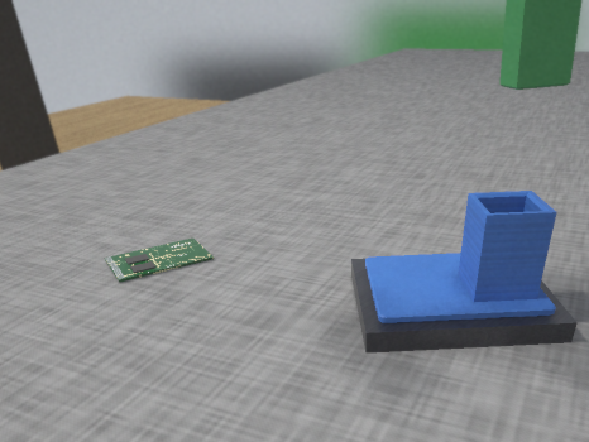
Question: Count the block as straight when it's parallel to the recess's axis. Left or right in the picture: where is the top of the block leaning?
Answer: Left
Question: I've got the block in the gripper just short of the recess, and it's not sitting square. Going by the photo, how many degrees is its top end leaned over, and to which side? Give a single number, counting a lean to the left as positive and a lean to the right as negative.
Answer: 4°
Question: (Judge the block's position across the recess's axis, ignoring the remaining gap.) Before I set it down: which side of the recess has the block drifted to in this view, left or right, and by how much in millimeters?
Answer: Right, 1.0 millimeters
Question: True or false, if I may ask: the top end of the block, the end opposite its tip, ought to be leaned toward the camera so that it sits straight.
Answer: True
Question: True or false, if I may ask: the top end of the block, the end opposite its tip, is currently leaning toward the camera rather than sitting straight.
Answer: False
